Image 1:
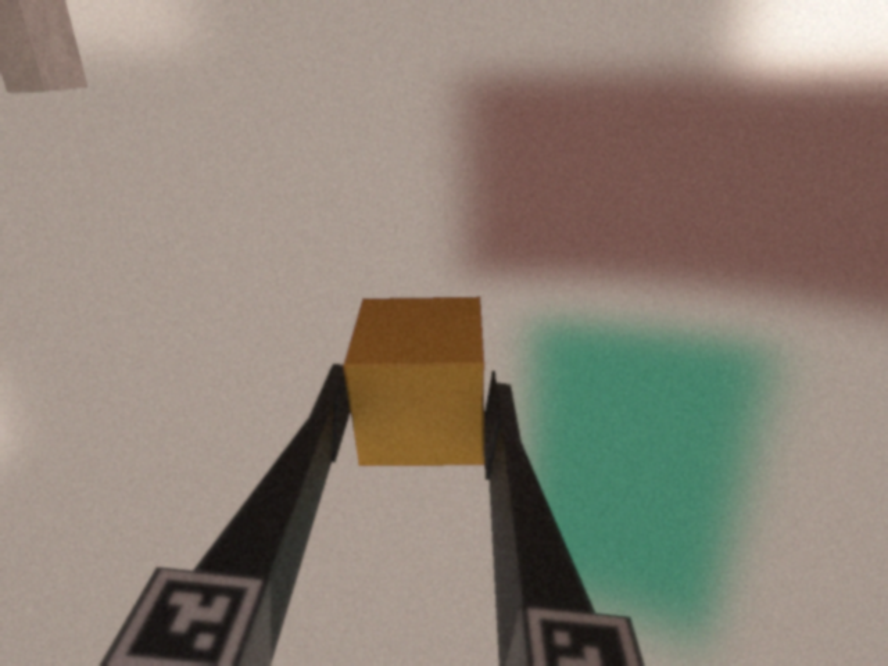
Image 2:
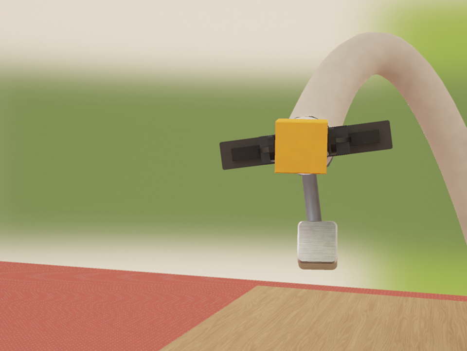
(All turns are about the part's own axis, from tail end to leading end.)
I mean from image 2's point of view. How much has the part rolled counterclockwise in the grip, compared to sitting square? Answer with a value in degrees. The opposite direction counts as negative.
-8.4
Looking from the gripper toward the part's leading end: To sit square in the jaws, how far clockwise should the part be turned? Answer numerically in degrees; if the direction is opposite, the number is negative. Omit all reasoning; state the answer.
8.4
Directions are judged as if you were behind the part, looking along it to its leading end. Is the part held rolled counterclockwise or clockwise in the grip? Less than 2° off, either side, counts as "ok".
counterclockwise
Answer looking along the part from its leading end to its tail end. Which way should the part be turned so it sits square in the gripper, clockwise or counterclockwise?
counterclockwise
